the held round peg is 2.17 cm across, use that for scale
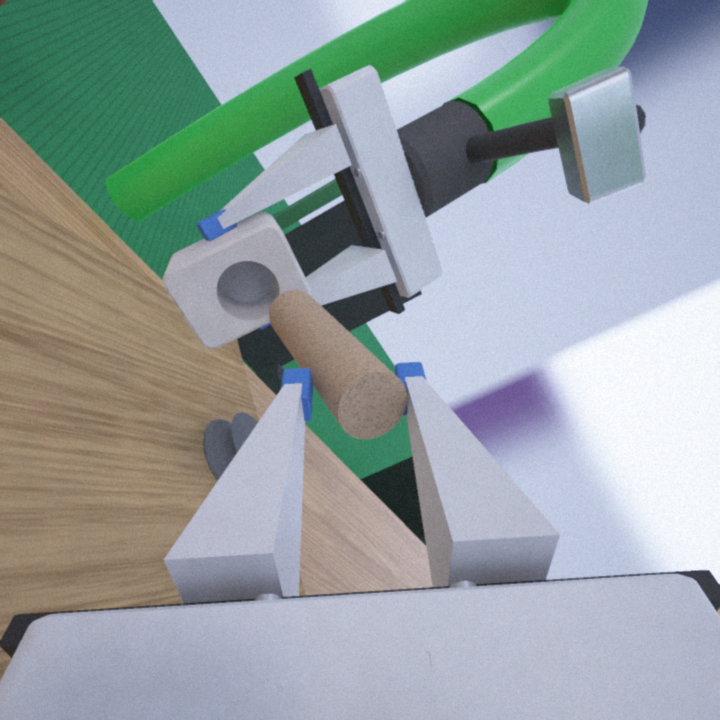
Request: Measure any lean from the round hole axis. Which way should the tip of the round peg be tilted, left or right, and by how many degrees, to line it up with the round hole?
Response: Right, 7 degrees

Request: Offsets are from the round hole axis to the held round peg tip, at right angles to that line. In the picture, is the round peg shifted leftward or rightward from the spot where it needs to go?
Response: It's shifted rightward.

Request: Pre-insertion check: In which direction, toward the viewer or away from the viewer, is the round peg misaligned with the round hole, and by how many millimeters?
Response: Away from the viewer, 12 mm

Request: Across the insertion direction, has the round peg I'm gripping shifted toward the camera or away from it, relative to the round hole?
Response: It has shifted away from the camera.

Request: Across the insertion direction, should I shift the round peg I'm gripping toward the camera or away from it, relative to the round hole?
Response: I should shift it toward the camera.
